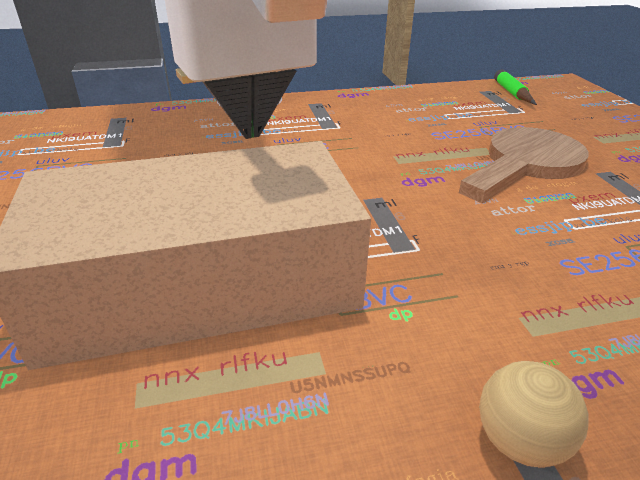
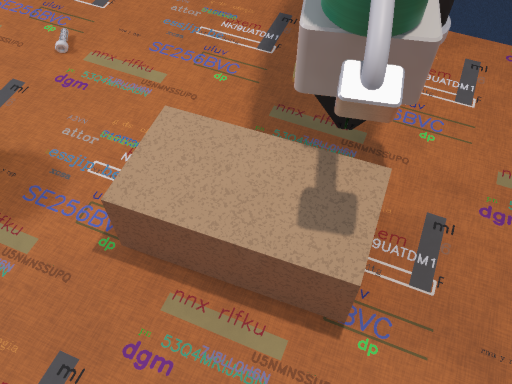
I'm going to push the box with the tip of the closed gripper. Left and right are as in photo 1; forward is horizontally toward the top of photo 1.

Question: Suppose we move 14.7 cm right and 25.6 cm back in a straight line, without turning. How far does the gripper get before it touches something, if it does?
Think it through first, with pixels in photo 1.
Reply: Path of the gripper's tip: (251, 136) to (519, 382)
Height above the table: 6.7 cm to 6.7 cm
After 3.7 cm, a finger hits the box at (259, 147).
Answer: About 3.7 cm
